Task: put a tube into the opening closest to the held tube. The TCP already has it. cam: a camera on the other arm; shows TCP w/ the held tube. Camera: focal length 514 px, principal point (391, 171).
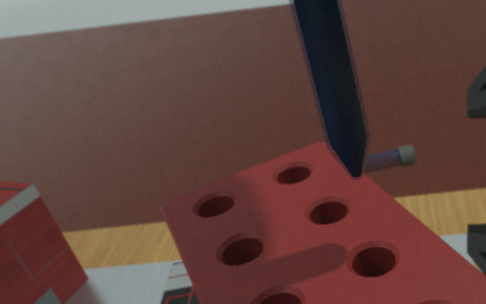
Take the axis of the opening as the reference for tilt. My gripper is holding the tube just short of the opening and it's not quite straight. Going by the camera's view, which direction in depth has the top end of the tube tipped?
Away from the camera
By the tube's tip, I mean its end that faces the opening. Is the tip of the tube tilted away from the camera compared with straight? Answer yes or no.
no
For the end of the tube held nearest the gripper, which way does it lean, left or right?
left
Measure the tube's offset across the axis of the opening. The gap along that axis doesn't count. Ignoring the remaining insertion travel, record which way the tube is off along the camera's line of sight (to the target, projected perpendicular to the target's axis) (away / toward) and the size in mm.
Away, 9.2 mm
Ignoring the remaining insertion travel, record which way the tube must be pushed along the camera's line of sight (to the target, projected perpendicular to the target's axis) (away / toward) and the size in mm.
Toward, 9.2 mm
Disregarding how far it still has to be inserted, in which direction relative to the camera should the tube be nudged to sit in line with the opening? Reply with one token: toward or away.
toward
